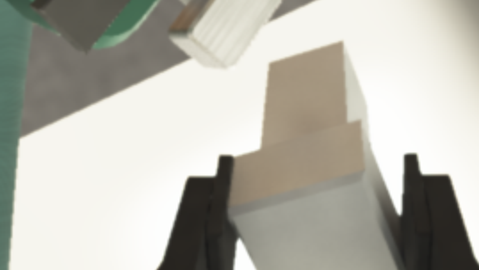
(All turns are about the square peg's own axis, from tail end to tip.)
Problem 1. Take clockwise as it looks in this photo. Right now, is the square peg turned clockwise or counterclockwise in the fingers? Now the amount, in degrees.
counterclockwise, 19°
